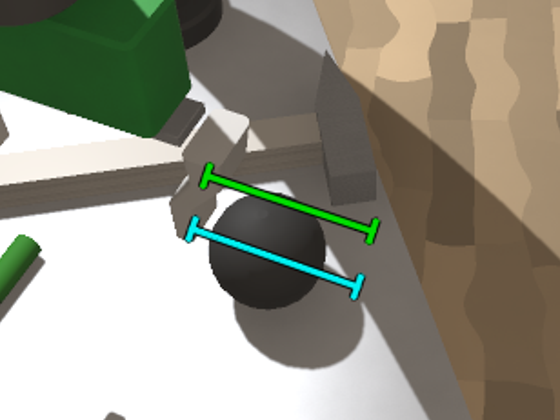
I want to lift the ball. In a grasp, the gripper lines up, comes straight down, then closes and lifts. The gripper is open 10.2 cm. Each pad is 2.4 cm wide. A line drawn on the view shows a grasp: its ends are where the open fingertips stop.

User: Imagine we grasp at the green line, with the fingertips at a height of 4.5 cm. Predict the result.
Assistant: It slips out of the fingers as they lift.
